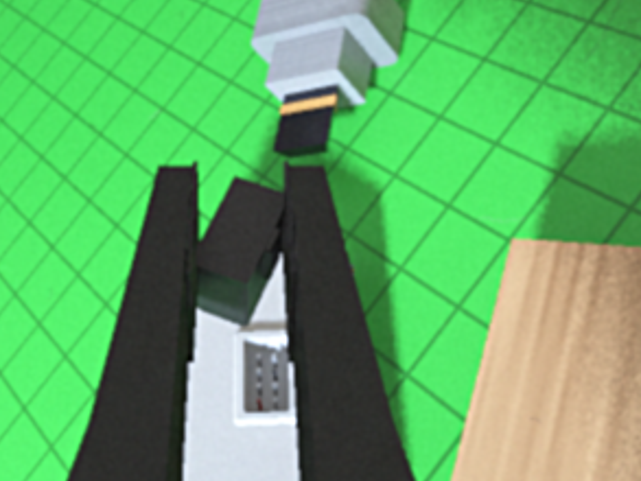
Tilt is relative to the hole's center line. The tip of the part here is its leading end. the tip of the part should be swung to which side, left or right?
right

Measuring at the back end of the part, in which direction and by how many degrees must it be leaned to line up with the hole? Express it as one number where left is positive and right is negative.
+5°

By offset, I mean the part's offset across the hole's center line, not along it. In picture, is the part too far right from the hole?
No

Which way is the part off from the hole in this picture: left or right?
left

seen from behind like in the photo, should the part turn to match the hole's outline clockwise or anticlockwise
anticlockwise

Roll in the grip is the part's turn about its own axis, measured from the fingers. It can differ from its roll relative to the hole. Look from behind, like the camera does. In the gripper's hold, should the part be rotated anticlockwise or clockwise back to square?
It should be rotated anticlockwise by 23 degrees.

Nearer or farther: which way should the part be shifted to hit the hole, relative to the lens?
Farther
